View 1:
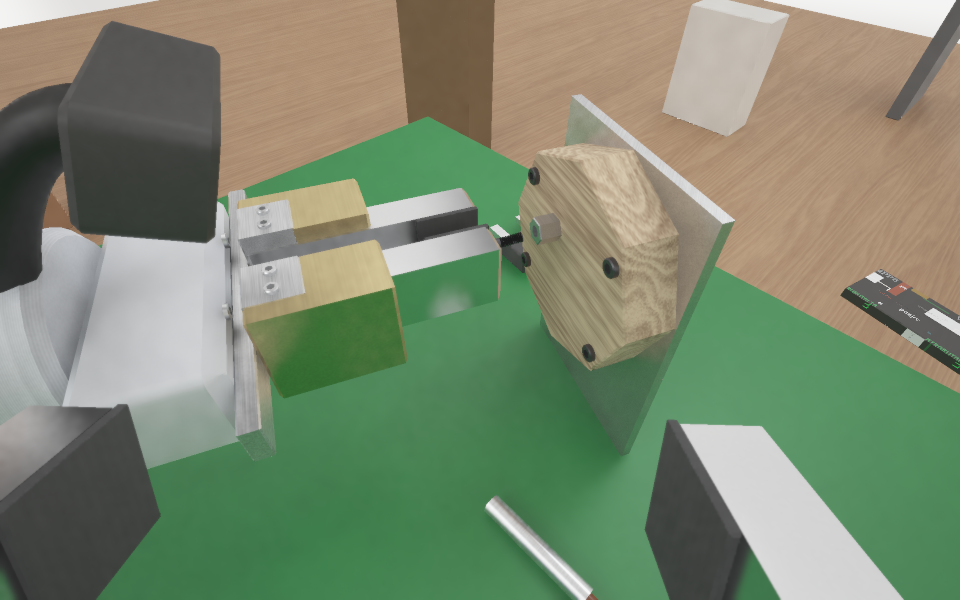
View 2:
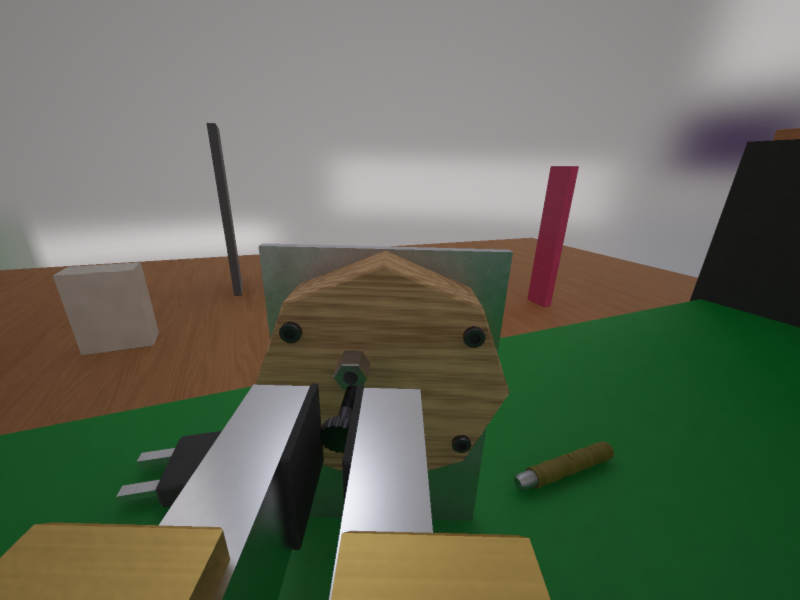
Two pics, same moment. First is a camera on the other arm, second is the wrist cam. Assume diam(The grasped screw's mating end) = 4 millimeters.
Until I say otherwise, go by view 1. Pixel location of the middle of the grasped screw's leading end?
(521, 236)
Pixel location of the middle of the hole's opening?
(534, 231)
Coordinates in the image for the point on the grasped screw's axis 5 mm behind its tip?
(509, 240)
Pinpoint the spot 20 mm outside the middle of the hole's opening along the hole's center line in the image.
(485, 242)
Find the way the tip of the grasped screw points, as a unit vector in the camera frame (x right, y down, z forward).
[0.96, -0.27, 0.12]
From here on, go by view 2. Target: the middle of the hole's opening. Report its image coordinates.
(350, 378)
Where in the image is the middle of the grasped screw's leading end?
(353, 389)
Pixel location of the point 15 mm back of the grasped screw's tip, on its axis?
(340, 430)
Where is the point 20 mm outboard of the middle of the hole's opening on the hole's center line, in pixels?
(339, 423)
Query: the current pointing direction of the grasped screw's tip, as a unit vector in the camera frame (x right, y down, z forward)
[0.09, -0.47, 0.88]
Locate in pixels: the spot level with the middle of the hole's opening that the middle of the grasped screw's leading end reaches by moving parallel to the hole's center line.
(355, 377)
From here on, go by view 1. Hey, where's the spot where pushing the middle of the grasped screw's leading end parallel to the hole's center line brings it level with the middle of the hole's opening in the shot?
(536, 233)
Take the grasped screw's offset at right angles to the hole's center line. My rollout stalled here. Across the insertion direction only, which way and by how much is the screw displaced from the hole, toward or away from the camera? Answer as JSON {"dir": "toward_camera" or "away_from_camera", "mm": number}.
{"dir": "toward_camera", "mm": 1.4}
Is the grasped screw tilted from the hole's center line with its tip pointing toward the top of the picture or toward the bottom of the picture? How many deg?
up, 2°
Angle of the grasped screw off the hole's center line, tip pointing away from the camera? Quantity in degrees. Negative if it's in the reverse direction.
-8
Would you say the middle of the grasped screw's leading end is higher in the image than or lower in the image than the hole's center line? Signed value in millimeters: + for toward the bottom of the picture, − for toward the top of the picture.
0.9
